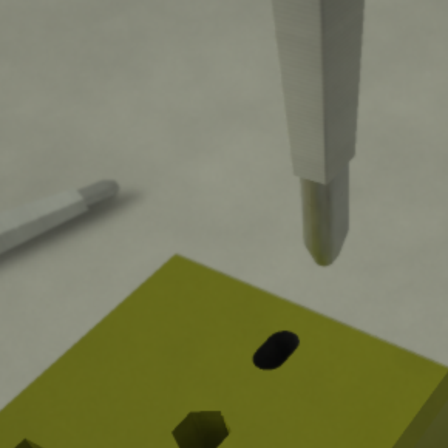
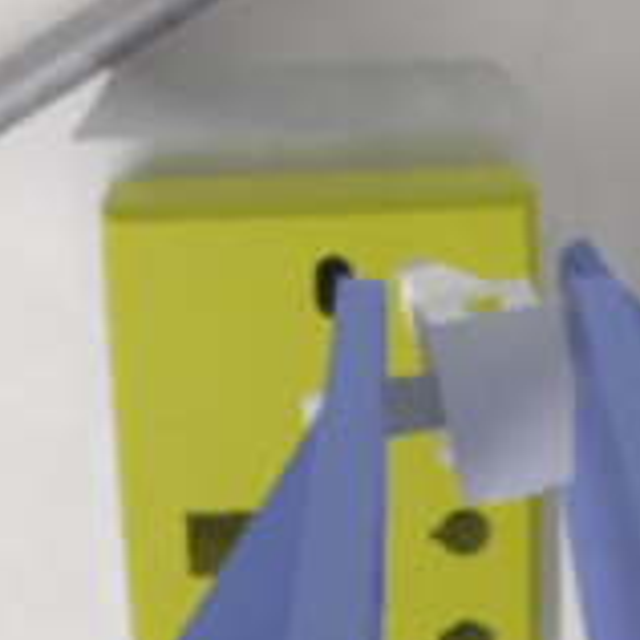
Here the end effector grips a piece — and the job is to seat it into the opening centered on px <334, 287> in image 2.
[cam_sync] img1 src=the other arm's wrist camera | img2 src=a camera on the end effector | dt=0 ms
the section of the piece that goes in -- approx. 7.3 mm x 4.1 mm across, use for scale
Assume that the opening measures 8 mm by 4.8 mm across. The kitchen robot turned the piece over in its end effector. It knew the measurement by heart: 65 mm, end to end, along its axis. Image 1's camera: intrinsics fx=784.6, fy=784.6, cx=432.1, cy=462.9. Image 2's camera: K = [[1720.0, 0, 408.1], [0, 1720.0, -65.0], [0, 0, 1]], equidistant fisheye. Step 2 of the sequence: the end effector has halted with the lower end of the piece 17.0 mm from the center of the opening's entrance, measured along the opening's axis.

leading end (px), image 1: [327, 257]
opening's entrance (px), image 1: [276, 350]
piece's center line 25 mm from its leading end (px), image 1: [321, 47]
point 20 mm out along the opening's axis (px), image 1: [247, 237]
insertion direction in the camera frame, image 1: [0.01, 0.57, 0.82]
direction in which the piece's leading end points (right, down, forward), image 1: [-0.08, 0.64, 0.76]
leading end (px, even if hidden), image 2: [413, 285]
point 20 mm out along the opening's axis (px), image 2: [341, 334]
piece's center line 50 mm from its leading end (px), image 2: [481, 367]
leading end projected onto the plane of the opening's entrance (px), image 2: [401, 248]
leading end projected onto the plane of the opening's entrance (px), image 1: [341, 350]

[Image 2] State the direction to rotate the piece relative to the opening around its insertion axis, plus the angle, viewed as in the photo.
clockwise, 8°

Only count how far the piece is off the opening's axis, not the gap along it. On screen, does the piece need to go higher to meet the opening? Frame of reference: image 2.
No

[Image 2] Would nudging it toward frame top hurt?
Yes

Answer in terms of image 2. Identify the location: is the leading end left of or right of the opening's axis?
right

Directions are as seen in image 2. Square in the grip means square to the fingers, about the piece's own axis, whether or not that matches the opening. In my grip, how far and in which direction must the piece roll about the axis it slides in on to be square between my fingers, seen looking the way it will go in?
10° clockwise

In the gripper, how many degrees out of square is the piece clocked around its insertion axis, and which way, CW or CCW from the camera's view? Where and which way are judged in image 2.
10° CCW

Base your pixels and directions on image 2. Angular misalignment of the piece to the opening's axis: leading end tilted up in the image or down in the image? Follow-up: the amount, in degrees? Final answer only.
down, 7 degrees

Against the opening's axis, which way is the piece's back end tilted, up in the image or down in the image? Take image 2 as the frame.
up

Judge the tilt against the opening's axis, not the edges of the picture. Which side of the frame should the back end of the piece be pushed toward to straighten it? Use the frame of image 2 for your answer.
Left

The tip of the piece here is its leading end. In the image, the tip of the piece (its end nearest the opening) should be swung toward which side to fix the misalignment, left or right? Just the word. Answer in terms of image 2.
right

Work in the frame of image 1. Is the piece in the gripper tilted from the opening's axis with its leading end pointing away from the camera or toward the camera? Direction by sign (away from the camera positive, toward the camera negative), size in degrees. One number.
-4
